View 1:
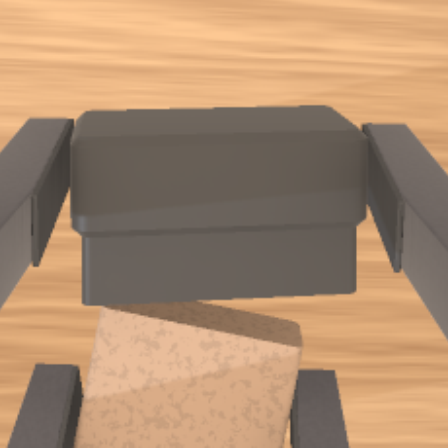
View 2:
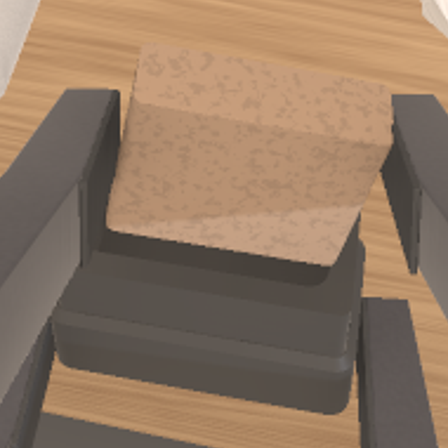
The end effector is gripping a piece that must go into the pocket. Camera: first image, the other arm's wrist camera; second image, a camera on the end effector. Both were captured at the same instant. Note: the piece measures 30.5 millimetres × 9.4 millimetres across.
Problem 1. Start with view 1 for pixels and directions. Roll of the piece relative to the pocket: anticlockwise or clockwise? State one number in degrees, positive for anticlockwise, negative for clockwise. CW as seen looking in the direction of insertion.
7
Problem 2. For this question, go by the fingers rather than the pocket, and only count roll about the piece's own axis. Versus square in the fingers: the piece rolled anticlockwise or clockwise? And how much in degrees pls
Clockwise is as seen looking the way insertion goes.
clockwise, 2°
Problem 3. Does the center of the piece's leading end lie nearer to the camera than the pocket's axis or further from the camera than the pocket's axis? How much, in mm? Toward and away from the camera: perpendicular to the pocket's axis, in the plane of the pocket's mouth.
nearer, 1.7 mm
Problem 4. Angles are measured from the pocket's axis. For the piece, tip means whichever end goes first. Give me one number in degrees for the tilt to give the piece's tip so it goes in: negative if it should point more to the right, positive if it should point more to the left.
+11°
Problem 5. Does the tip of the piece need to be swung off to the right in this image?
No.
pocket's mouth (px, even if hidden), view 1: (215, 274)
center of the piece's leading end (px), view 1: (202, 314)
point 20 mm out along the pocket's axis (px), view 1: (215, 402)
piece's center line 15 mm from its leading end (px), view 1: (183, 411)
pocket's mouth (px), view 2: (210, 230)
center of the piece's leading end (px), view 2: (223, 217)
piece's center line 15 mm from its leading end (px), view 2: (247, 147)
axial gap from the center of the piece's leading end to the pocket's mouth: 5.5 mm
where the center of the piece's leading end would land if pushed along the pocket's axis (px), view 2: (223, 242)
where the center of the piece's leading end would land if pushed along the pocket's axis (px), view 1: (202, 278)
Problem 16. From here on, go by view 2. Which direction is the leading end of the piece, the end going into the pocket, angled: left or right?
left
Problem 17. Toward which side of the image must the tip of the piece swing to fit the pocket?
Right
